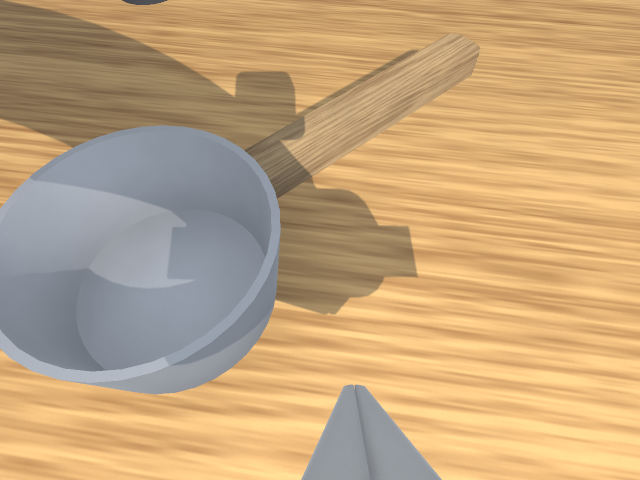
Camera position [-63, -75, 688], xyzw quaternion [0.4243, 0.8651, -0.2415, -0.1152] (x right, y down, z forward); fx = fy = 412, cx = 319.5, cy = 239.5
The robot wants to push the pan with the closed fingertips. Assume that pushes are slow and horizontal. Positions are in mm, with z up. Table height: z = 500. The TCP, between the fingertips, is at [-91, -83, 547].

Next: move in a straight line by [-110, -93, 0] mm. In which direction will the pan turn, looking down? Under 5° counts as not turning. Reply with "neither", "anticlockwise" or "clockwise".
anticlockwise

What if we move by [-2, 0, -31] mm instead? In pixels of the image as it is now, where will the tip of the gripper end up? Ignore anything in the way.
[351, 402]

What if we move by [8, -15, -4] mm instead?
[304, 384]
